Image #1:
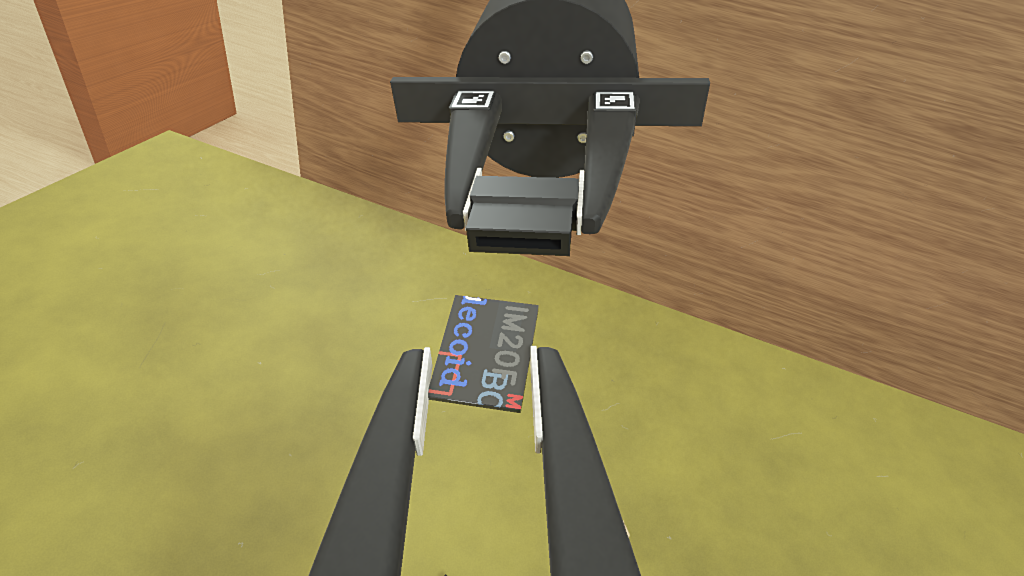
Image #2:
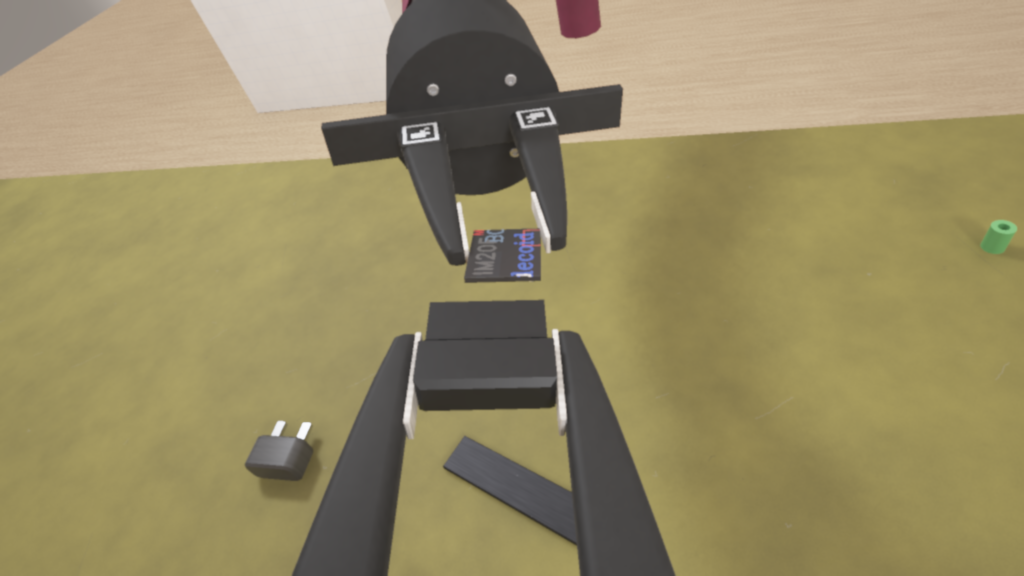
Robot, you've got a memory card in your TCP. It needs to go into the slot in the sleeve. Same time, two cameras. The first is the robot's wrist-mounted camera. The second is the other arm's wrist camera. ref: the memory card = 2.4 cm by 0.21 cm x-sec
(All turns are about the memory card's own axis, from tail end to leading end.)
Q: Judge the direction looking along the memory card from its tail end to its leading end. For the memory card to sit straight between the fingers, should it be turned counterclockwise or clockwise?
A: Clockwise
